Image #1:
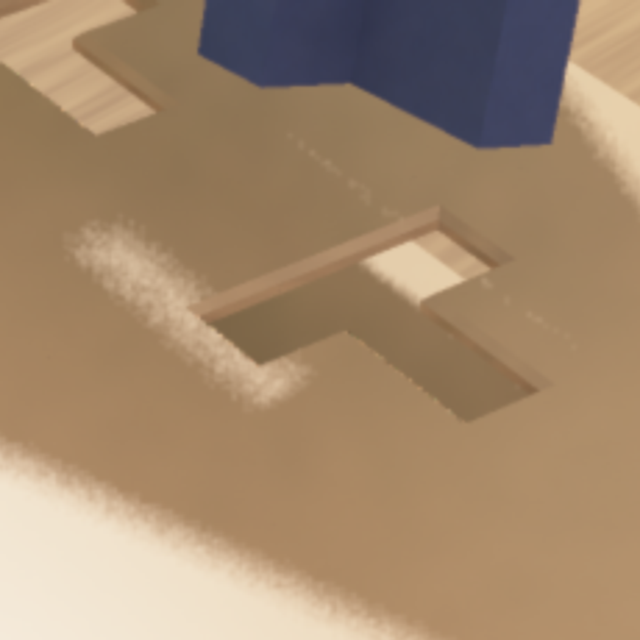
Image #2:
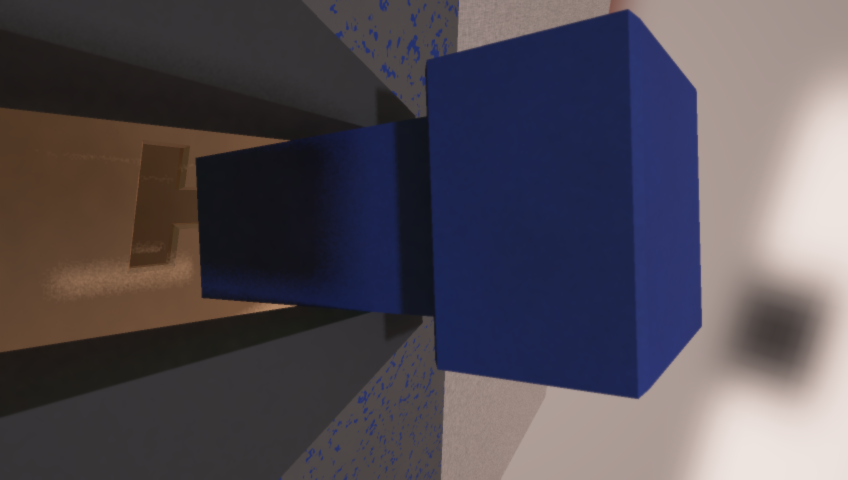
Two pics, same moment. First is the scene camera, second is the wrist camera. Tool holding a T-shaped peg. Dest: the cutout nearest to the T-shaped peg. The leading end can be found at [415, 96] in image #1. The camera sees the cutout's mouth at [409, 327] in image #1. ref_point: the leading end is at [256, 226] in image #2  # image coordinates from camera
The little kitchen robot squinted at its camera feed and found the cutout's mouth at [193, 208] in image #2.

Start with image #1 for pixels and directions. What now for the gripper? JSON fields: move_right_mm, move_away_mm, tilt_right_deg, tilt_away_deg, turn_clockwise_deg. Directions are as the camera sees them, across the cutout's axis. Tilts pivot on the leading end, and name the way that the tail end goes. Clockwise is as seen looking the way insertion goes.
{"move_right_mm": 0.1, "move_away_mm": -2.4, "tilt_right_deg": -9, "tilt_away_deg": -15, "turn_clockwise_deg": 0}
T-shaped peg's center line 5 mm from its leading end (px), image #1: [424, 46]
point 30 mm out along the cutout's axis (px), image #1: [416, 68]
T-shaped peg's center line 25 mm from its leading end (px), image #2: [330, 223]
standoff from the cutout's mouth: 25.5 mm
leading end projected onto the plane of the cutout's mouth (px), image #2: [187, 203]
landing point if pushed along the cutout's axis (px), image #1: [408, 314]
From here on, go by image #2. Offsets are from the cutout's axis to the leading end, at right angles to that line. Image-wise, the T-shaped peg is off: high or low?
High
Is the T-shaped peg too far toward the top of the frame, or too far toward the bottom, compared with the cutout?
Too far toward the top
